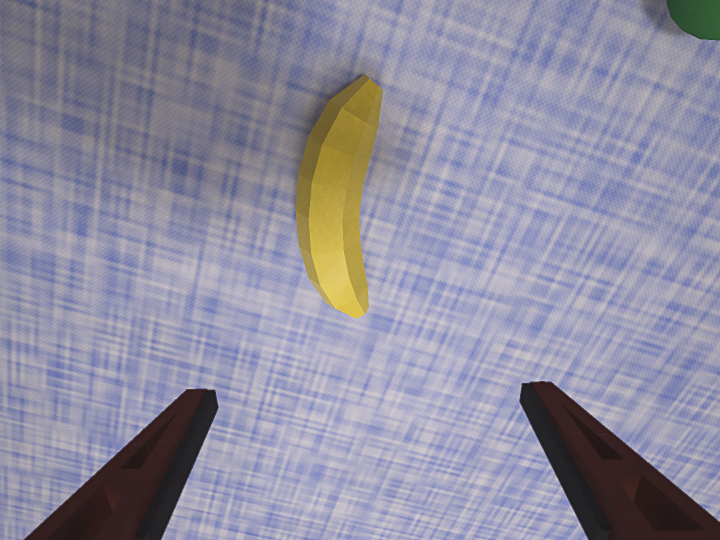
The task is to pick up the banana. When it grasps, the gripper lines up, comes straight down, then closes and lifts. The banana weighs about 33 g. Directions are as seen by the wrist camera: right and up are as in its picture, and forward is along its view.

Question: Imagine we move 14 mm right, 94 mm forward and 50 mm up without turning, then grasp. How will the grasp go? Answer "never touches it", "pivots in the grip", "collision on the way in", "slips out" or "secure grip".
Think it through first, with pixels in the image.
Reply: Open fingertips: [326, 209] and [471, 206]
Their height above the table: 11 mm
Way in: a finger hits the banana at [323, 220].
Answer: collision on the way in
